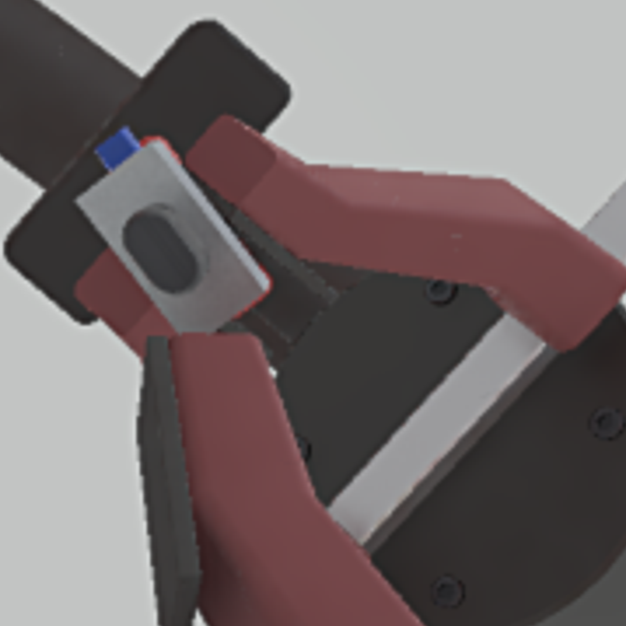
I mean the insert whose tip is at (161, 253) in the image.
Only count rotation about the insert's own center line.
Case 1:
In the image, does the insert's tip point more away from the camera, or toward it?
toward
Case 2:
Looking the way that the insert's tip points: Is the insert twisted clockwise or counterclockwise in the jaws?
counterclockwise
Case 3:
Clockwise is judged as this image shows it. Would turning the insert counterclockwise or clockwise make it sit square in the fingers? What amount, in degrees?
12 deg counterclockwise
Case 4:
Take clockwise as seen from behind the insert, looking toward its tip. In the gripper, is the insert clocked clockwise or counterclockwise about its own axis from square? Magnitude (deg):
12 deg counterclockwise
